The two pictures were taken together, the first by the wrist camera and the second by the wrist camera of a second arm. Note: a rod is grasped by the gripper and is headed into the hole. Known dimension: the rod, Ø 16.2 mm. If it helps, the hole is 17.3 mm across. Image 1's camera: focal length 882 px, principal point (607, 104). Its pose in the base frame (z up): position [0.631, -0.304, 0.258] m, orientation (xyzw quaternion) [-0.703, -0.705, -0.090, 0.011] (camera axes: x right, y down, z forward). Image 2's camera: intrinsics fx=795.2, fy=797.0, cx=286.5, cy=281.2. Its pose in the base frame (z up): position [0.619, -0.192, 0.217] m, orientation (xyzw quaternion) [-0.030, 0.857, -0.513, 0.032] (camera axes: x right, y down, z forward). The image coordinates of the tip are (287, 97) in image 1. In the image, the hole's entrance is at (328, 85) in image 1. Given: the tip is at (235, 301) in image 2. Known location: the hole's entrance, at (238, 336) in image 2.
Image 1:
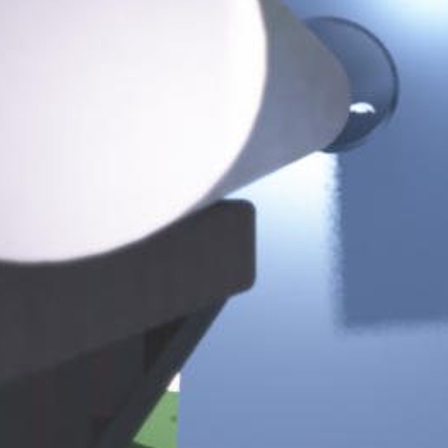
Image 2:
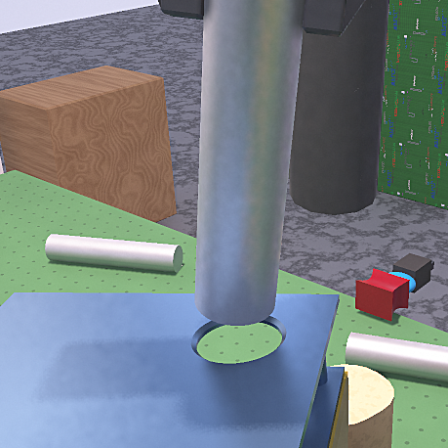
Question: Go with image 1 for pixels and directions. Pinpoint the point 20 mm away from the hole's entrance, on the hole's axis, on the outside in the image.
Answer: (297, 113)
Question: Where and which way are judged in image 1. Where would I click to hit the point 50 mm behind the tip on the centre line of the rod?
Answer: (210, 83)
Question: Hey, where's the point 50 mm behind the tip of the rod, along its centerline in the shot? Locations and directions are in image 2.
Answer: (251, 56)
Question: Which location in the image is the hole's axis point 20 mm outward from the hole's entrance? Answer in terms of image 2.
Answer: (225, 245)
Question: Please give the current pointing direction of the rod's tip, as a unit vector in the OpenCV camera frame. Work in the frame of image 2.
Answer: [-0.09, 0.82, 0.56]
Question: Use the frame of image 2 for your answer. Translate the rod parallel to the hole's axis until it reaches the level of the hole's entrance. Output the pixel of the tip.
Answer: (238, 325)
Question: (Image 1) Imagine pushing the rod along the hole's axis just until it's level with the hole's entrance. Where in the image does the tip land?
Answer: (296, 90)
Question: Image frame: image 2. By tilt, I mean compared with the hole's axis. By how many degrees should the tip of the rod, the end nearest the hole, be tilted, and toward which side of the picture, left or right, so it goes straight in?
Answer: 9.6° to the right
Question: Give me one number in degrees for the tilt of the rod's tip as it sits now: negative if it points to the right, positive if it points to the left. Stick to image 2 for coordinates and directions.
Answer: +9.6°
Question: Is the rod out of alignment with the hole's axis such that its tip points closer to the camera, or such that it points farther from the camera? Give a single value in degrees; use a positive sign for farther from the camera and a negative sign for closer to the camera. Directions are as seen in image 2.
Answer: 8.2
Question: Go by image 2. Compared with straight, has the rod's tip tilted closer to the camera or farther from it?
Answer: Farther from the camera.
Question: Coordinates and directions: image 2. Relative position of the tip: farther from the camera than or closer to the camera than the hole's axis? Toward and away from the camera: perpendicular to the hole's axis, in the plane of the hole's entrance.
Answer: Farther
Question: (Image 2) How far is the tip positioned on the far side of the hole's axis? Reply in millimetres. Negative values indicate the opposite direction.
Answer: 4
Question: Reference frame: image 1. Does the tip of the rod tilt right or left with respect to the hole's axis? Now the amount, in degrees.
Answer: Left, 6.1°
